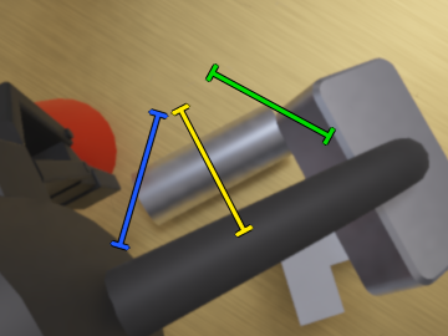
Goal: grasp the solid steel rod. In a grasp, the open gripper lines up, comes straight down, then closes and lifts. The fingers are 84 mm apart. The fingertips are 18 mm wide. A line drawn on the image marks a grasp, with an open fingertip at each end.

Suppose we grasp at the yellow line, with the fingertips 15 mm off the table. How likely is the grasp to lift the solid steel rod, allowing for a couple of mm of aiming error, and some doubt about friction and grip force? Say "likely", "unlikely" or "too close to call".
likely
